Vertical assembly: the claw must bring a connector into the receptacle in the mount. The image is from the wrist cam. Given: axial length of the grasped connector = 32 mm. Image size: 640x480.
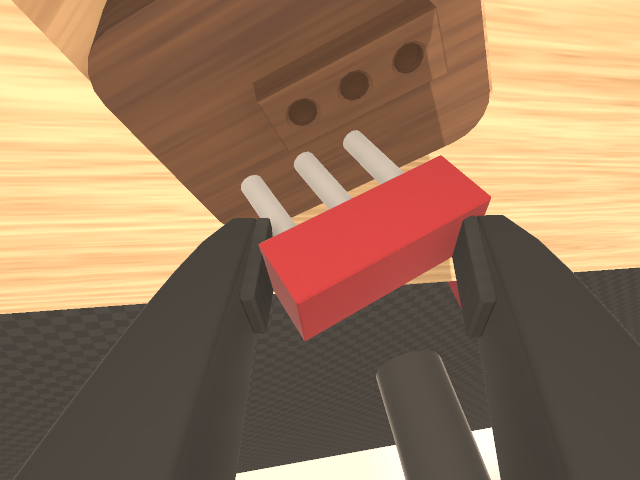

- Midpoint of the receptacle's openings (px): [355, 88]
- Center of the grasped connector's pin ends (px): [303, 161]
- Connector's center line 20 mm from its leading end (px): [357, 223]
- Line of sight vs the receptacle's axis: 33°
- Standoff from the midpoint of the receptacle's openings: 9 mm
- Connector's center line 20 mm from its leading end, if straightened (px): [324, 231]
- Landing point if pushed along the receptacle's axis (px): [296, 137]
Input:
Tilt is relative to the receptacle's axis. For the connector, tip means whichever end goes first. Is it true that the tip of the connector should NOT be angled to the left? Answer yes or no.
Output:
yes
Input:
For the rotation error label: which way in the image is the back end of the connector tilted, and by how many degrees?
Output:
Right, 17°
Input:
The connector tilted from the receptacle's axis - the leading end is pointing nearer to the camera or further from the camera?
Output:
Nearer
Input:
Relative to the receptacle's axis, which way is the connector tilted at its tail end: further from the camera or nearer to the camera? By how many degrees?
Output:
7° further
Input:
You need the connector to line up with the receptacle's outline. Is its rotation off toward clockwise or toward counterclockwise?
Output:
It's off toward clockwise.
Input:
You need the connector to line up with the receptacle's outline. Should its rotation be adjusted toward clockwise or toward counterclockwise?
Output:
It should be adjusted toward counterclockwise.
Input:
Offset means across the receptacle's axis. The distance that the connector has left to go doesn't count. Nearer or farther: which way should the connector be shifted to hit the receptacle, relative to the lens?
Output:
Nearer
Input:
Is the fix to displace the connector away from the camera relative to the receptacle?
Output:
No
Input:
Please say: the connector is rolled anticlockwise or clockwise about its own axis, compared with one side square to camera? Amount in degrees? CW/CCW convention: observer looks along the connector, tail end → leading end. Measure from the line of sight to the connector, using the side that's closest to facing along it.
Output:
25° clockwise
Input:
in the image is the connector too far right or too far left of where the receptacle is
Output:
too far left
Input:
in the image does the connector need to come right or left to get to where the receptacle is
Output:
right
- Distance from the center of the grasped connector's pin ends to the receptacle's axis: 16 mm
